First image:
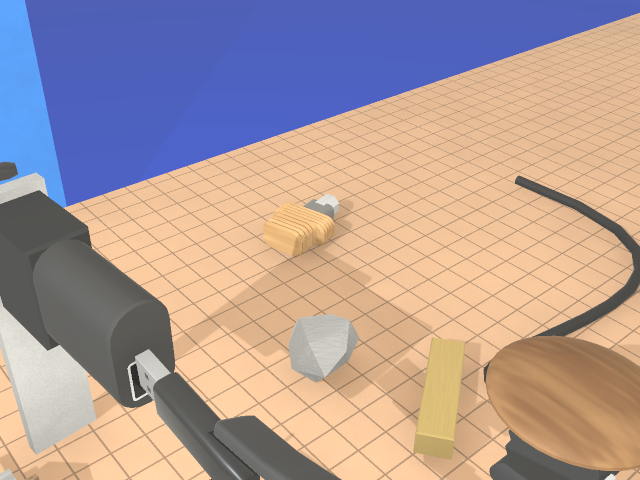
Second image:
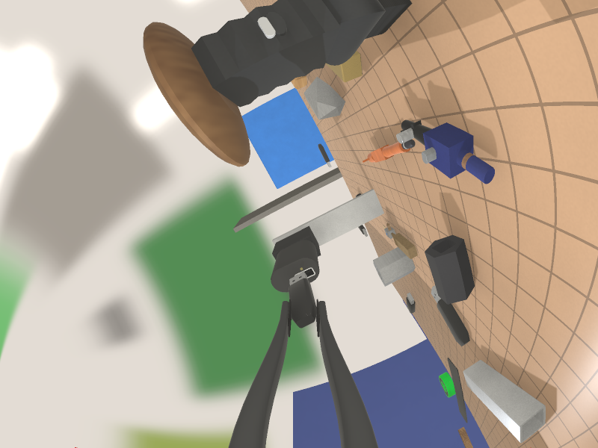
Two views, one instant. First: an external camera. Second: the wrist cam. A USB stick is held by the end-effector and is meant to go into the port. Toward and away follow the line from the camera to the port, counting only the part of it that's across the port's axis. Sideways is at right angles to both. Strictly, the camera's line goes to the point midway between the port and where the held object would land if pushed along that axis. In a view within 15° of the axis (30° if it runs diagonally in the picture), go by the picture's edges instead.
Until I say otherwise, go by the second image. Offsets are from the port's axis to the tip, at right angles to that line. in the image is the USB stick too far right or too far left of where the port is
too far left
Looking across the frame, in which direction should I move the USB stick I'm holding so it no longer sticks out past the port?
To the right.
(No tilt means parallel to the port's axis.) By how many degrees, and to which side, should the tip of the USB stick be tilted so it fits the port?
6° to the right
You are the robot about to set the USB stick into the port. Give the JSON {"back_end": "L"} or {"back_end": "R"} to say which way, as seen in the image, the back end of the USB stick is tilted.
{"back_end": "R"}
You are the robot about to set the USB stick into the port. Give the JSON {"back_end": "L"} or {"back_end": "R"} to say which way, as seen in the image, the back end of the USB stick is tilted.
{"back_end": "R"}
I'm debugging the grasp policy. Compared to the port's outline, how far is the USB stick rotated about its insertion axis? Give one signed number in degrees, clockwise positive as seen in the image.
-3°
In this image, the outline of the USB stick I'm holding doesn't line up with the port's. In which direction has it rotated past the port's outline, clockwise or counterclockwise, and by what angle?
Counterclockwise, 3°.
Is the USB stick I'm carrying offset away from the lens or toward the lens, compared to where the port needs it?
It's offset away from the lens.
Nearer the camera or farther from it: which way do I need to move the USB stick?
Nearer the camera.
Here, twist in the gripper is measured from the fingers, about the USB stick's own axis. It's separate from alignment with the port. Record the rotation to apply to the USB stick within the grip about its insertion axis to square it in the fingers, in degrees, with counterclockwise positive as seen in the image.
-30°
